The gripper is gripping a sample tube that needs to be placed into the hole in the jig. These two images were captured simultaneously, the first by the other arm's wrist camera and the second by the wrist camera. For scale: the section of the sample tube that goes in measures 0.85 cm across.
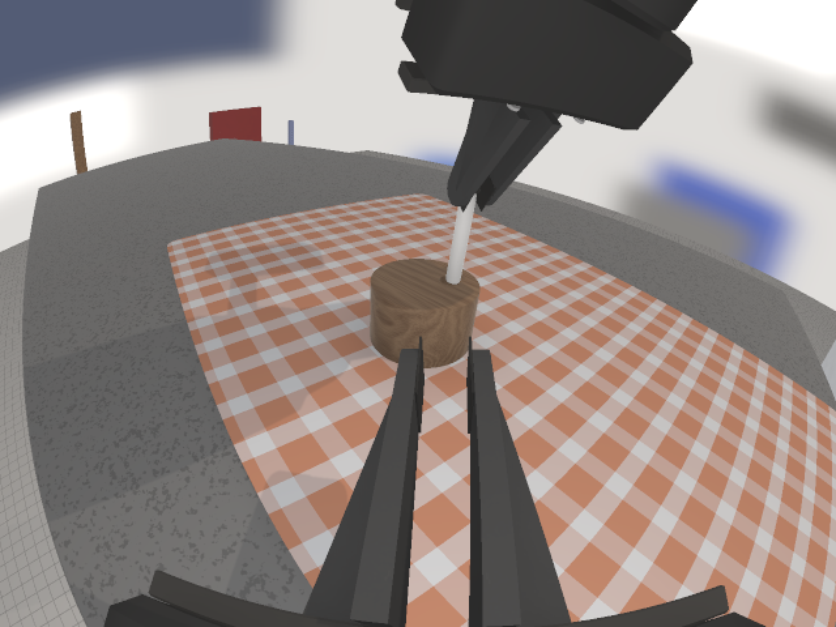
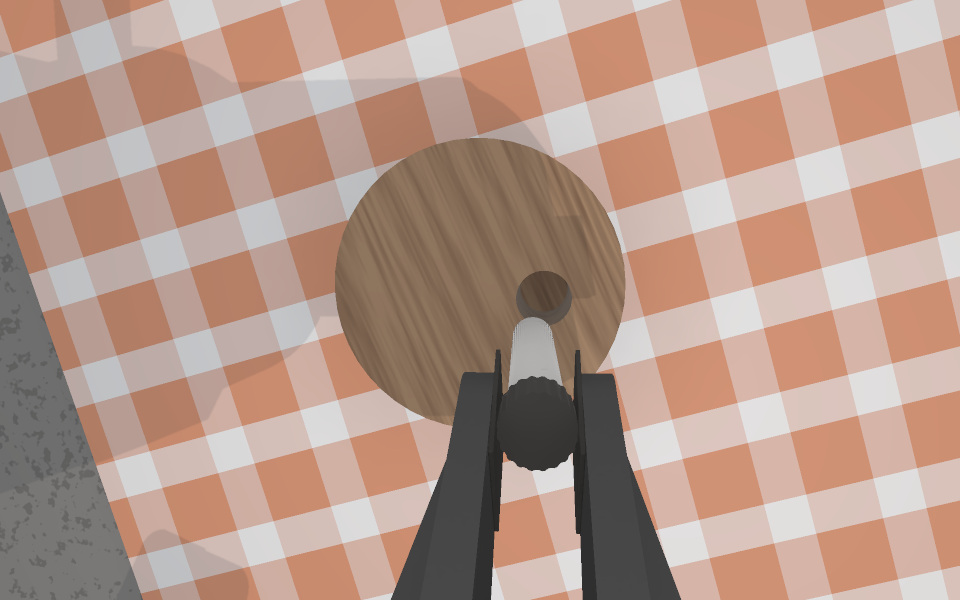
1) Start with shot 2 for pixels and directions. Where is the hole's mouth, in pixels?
[543, 298]

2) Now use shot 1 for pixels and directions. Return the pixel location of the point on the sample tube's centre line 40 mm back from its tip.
[464, 215]

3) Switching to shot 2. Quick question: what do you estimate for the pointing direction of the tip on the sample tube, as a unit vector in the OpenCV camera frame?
[0.05, -0.16, 0.99]

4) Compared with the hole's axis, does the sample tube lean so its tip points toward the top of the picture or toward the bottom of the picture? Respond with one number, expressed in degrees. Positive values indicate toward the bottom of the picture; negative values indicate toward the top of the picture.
-2.7

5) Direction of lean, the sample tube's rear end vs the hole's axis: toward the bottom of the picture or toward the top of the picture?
down

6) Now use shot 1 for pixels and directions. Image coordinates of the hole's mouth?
[449, 280]

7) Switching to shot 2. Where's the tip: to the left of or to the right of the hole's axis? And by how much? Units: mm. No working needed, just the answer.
left, 2.4 mm

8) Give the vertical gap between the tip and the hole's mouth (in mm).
4.1 mm

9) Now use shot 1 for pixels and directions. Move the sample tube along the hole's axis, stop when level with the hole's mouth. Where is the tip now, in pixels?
[451, 286]

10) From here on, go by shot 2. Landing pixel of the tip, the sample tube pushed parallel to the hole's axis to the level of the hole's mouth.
[532, 332]

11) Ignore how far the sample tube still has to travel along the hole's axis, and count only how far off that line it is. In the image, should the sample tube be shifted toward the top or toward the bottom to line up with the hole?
Toward the top

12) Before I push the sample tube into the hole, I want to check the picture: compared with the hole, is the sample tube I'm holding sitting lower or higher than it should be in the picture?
lower

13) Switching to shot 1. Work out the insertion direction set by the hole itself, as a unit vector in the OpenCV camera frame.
[-0.08, 0.84, 0.53]

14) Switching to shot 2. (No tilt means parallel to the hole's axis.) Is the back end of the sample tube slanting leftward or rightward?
It slants rightward.

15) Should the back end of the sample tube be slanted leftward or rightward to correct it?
It should be slanted leftward.

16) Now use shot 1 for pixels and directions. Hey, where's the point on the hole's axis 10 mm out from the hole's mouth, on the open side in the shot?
[451, 265]

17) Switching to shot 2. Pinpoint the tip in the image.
[532, 335]

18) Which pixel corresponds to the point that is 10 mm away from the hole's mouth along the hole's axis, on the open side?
[543, 303]

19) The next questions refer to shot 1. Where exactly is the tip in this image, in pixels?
[452, 280]

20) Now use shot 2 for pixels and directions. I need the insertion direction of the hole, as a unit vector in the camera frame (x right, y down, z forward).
[0.08, -0.11, 0.99]

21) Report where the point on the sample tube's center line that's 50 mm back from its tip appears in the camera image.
[536, 405]
